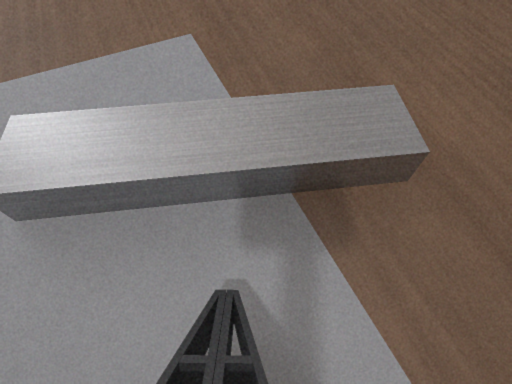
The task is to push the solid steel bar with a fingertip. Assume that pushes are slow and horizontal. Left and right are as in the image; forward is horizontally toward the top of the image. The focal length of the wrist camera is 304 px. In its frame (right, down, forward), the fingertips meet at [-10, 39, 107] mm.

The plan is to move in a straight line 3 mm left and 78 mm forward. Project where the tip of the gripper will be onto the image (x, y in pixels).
[228, 136]

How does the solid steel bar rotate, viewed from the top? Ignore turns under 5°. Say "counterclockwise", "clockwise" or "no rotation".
counterclockwise
